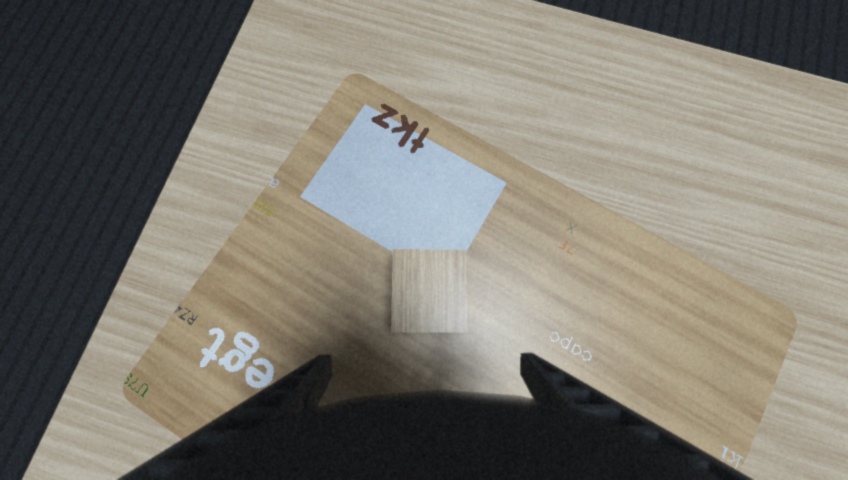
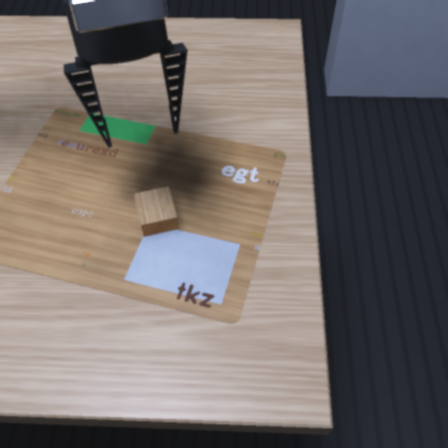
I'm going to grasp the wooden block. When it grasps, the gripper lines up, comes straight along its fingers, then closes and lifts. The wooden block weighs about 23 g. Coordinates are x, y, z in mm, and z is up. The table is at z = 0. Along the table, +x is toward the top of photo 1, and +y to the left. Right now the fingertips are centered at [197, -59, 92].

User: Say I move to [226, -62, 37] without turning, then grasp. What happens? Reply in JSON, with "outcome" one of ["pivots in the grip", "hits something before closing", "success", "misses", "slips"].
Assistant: {"outcome": "misses"}

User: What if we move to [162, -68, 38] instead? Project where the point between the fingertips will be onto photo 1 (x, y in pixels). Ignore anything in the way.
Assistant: [443, 436]

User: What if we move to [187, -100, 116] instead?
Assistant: [578, 412]

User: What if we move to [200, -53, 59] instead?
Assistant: [408, 350]

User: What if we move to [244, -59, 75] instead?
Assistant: [425, 237]
